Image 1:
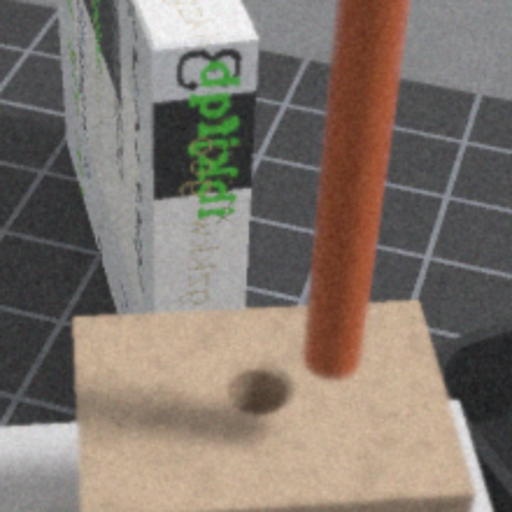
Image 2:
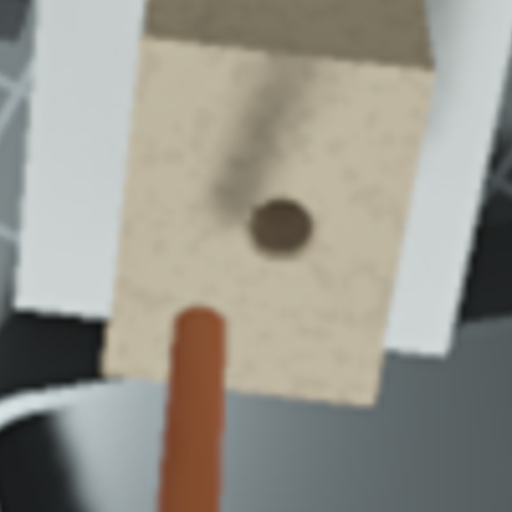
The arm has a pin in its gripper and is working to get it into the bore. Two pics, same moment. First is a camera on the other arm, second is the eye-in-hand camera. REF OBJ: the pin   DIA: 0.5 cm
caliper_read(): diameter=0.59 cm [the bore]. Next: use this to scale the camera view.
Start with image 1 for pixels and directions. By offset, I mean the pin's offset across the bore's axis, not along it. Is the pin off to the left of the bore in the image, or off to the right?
It's off to the right.
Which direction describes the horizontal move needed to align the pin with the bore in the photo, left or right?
Left
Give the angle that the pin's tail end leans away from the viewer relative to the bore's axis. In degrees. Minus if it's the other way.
0
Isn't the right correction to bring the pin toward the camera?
No
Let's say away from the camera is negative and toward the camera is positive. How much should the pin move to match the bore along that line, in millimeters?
-5.3 mm
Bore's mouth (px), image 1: (257, 388)
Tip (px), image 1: (331, 359)
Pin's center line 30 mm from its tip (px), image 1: (366, 63)
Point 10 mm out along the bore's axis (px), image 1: (262, 311)
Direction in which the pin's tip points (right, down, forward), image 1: [-0.06, 0.69, 0.72]
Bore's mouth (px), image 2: (281, 229)
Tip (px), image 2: (199, 328)
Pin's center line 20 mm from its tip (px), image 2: (190, 466)
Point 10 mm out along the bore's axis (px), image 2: (281, 286)
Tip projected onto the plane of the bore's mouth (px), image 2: (203, 270)
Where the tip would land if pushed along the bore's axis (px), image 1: (322, 435)
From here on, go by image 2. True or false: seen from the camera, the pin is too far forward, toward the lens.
False
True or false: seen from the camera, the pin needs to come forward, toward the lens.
True
